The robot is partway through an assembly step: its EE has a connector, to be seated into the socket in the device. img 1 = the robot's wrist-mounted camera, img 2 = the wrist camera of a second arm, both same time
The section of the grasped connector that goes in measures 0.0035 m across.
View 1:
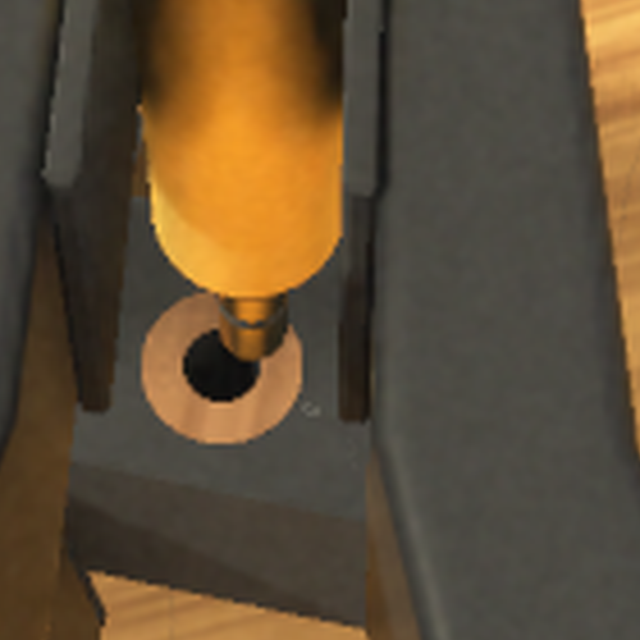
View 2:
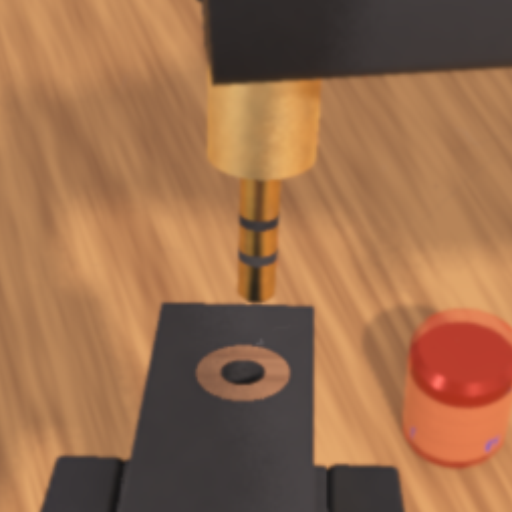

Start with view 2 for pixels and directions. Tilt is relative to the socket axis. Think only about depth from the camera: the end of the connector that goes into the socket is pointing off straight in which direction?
Away from the camera
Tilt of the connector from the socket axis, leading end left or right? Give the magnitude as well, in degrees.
left, 1°
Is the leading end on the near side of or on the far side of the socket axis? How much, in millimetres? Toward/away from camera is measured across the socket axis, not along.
far side, 2 mm
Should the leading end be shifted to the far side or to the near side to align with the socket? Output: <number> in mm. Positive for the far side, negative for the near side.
-2
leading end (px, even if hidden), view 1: (253, 332)
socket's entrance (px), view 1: (221, 365)
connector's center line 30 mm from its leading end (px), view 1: (241, 34)
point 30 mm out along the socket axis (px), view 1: (224, 79)
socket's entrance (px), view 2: (242, 372)
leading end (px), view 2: (256, 296)
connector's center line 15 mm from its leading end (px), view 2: (261, 143)
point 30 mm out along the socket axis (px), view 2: (242, 56)
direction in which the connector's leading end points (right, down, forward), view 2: [-0.02, 0.77, 0.64]
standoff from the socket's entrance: 7 mm
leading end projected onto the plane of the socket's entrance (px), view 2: (255, 361)
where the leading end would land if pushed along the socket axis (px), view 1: (252, 391)
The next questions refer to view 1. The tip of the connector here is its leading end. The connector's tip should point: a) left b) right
a
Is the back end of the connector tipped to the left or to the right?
left
